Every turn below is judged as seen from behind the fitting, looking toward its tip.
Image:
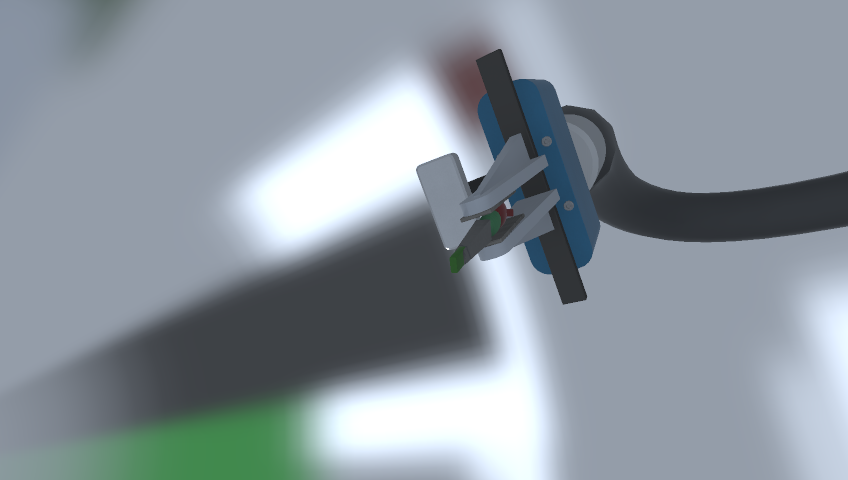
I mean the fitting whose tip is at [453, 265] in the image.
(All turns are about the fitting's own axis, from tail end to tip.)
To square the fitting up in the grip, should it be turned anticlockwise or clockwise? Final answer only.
clockwise
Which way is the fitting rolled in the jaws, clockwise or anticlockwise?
anticlockwise
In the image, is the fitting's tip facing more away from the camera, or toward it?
toward
